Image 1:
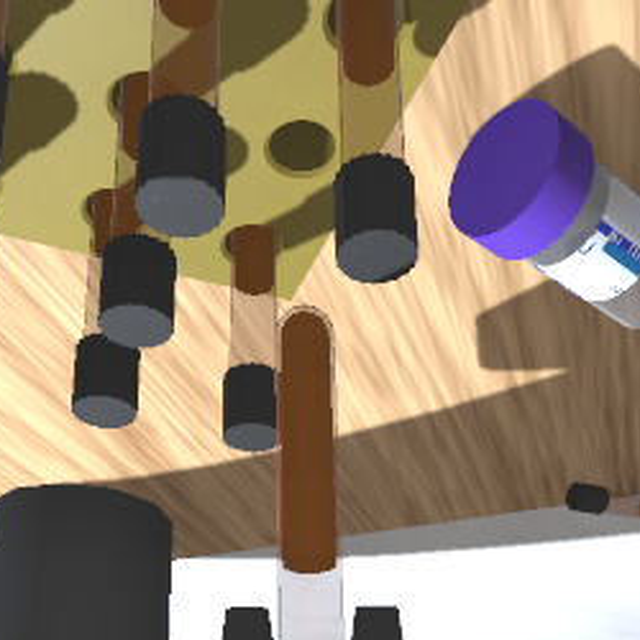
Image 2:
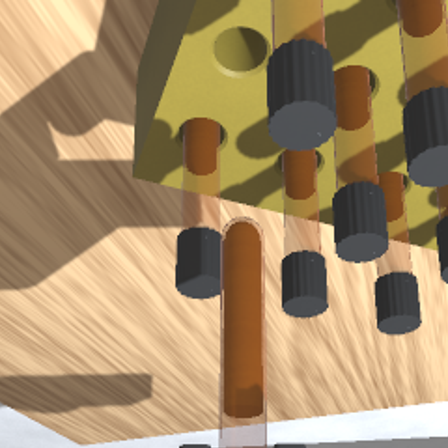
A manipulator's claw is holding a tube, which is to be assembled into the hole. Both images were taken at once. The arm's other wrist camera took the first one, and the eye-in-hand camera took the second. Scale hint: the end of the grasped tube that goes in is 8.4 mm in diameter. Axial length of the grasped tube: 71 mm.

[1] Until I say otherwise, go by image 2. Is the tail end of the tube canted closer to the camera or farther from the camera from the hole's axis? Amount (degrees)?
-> Farther, 0.8°

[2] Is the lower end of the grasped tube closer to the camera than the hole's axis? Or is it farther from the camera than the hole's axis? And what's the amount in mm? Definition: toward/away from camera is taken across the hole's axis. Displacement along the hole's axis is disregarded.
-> Farther, 6.2 mm
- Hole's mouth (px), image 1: (302, 150)
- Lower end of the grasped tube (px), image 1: (304, 311)
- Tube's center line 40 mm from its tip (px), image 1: (309, 570)
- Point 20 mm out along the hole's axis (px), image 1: (303, 253)
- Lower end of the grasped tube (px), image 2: (242, 220)
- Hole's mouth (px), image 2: (240, 53)
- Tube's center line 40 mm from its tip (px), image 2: (243, 416)
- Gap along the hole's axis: 35.0 mm
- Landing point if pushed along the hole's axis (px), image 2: (240, 78)
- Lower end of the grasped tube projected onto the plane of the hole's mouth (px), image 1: (301, 119)

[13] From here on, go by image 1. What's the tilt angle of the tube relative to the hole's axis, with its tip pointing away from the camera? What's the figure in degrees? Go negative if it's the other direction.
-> 0.8

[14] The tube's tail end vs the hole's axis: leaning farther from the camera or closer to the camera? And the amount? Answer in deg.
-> Closer, 0.8°
